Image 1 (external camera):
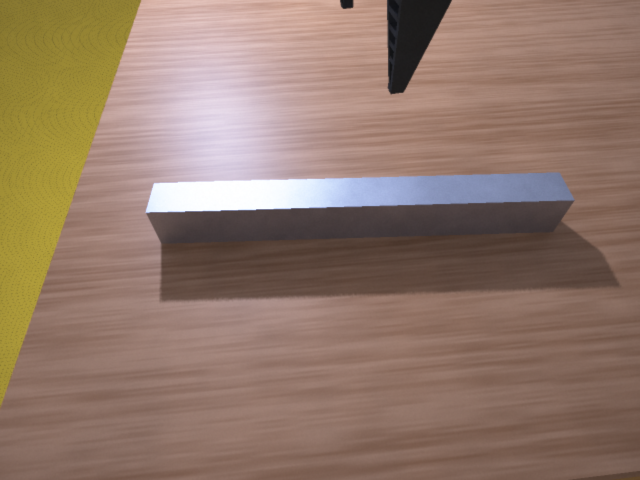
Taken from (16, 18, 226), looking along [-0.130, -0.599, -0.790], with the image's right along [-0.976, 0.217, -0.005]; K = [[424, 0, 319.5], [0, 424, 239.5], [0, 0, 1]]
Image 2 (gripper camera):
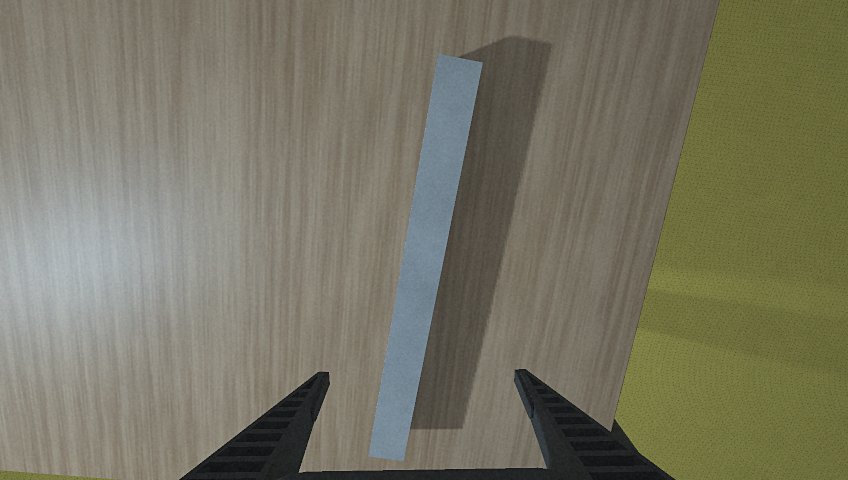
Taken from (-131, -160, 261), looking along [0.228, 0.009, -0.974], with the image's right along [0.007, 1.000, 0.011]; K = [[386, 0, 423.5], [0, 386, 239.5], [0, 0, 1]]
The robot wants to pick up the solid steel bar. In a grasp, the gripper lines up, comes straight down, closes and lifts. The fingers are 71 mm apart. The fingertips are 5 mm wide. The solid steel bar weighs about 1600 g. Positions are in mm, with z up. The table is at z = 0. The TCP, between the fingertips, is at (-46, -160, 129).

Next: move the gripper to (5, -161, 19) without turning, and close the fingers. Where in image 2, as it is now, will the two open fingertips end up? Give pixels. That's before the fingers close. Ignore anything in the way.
(368, 351) and (471, 350)

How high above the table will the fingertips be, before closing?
19 mm

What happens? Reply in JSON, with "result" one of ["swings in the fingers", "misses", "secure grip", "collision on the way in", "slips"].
{"result": "swings in the fingers"}

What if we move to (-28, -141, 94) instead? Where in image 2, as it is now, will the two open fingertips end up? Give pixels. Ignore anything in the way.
(387, 368) and (534, 366)
